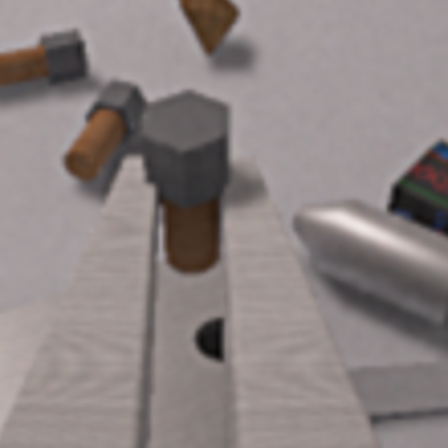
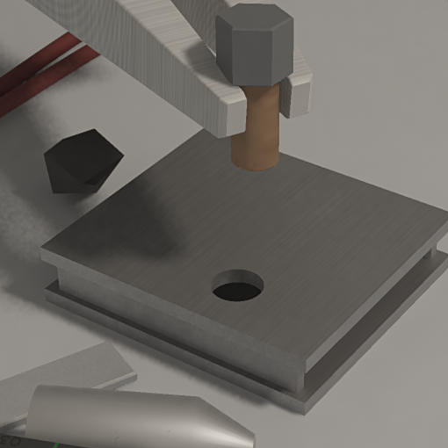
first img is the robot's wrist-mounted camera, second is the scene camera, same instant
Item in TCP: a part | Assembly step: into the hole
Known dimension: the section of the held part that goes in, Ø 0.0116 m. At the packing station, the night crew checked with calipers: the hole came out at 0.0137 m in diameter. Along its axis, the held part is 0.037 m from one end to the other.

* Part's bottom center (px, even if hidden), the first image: (192, 255)
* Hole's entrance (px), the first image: (223, 339)
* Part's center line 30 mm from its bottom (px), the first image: (187, 148)
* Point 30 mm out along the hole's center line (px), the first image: (227, 248)
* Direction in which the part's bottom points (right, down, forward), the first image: [0.05, 0.78, 0.62]
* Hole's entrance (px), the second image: (236, 285)
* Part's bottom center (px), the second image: (255, 161)
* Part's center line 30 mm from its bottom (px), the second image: (254, 44)
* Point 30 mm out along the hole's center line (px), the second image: (236, 184)
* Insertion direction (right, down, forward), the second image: [0.00, 0.79, 0.62]
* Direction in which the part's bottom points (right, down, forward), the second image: [0.00, 0.83, 0.55]
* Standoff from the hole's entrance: 31.9 mm
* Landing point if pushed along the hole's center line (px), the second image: (254, 268)
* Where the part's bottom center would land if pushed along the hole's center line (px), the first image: (191, 352)
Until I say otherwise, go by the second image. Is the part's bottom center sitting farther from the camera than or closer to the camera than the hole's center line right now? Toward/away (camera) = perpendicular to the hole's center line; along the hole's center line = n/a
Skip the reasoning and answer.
Farther
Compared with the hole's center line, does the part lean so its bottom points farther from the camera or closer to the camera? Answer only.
Closer
